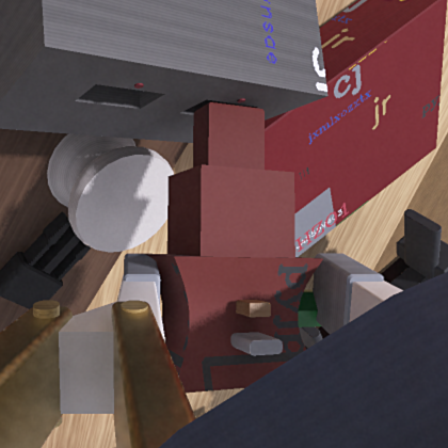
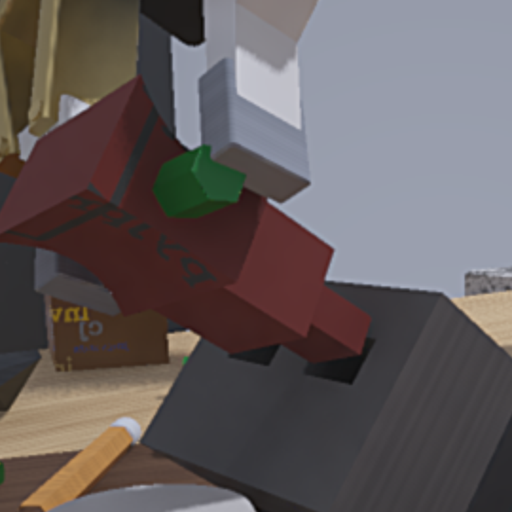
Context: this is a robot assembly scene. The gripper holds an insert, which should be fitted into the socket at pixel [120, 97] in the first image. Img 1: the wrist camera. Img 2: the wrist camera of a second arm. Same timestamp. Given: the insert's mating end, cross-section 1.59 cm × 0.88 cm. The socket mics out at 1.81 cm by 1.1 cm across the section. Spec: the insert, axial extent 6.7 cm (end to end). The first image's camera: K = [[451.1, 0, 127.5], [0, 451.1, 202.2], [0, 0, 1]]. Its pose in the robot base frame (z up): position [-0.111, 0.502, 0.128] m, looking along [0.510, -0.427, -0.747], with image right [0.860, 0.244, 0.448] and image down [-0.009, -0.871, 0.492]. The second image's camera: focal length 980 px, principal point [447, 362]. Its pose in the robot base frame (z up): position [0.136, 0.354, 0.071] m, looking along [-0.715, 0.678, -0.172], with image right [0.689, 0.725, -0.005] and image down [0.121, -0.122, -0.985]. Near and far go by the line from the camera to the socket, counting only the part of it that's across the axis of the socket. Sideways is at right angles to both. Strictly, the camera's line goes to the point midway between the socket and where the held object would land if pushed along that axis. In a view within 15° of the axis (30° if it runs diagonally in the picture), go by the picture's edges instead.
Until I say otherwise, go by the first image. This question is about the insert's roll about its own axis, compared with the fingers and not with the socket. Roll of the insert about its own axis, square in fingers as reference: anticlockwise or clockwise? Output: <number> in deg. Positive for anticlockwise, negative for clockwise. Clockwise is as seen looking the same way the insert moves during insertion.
-17
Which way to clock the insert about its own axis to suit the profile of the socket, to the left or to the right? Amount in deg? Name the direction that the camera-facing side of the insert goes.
13° right
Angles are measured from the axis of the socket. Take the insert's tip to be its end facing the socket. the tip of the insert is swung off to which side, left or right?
right
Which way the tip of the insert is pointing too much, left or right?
It points too much to the right.
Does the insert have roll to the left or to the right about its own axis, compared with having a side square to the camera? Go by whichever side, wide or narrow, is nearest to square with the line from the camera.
Right
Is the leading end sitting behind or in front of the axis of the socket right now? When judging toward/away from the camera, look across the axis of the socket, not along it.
Behind
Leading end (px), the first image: [228, 110]
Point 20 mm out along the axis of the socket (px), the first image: [126, 182]
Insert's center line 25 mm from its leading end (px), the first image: [228, 205]
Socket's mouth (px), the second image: [258, 341]
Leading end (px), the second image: [342, 341]
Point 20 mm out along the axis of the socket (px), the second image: [194, 295]
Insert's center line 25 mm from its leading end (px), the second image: [250, 283]
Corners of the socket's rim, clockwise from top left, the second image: [248, 318], [291, 325], [268, 366], [226, 357]
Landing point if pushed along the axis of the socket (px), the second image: [345, 343]
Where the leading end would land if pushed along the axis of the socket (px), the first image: [228, 106]
